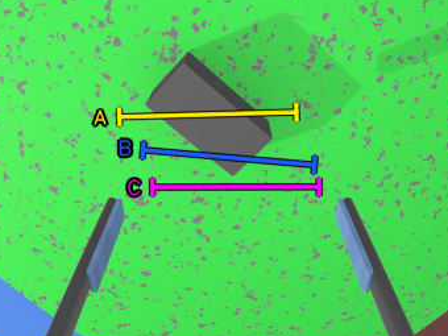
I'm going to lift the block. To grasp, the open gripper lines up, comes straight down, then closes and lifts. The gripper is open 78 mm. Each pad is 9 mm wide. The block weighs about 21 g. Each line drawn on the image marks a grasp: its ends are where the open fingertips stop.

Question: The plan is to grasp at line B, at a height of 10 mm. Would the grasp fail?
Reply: Yes
